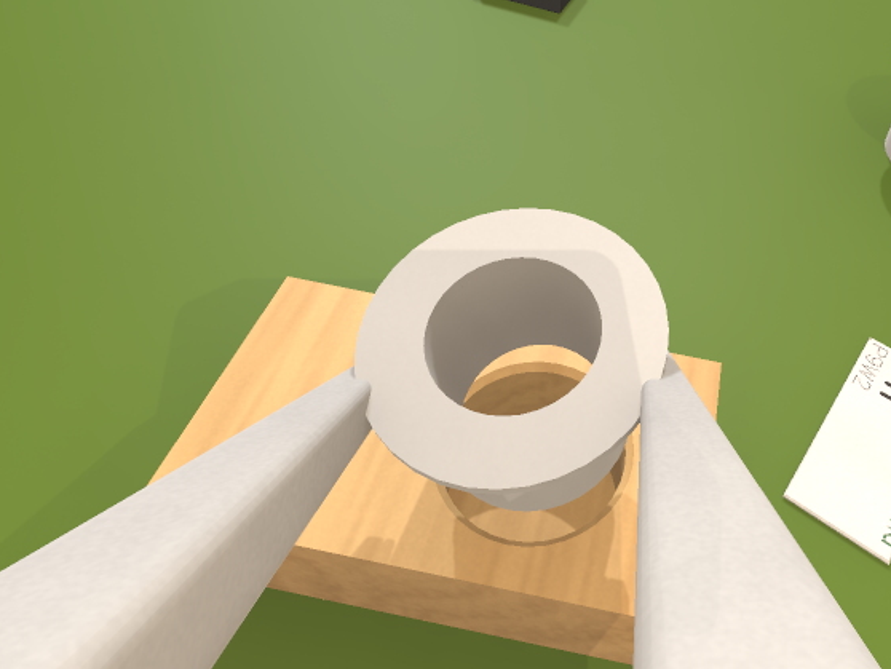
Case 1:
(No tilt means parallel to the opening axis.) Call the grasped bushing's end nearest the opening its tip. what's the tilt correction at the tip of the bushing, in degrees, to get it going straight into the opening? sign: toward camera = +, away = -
+8°
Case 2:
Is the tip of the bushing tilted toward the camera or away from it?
away
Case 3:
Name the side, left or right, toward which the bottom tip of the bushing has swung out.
right
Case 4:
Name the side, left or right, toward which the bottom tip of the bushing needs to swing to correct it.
left
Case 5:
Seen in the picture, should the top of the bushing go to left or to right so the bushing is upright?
right
